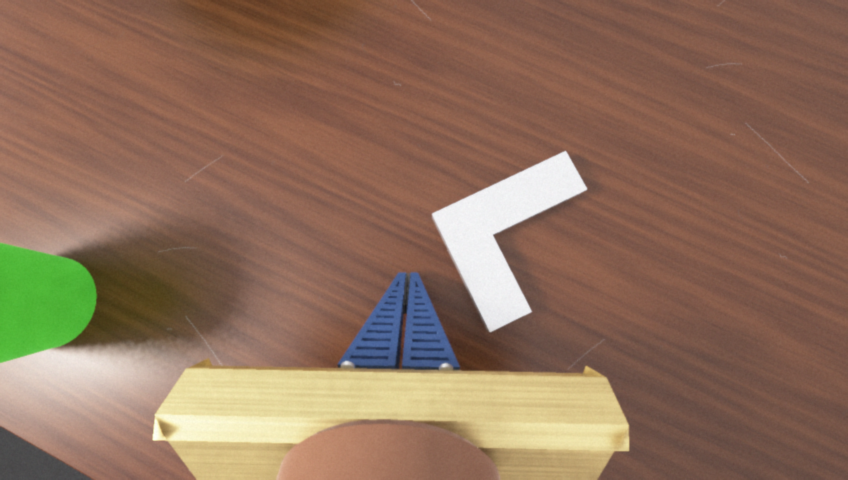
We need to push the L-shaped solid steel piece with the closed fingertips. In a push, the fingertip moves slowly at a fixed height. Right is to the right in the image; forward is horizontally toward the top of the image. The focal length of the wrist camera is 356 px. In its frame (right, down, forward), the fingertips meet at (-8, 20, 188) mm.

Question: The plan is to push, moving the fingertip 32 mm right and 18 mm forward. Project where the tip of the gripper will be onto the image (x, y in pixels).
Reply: (468, 243)

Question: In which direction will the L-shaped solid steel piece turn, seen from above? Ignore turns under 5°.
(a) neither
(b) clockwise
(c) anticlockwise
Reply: a

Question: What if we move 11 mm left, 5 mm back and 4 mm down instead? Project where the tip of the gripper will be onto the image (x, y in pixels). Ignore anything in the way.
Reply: (388, 287)

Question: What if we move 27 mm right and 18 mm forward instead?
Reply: (458, 243)

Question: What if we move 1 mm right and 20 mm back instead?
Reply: (410, 315)
